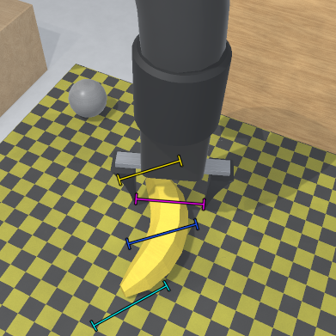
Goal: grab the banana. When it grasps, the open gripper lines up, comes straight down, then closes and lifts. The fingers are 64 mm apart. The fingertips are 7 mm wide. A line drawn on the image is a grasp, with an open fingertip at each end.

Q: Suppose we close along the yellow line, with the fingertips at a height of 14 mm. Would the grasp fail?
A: Yes
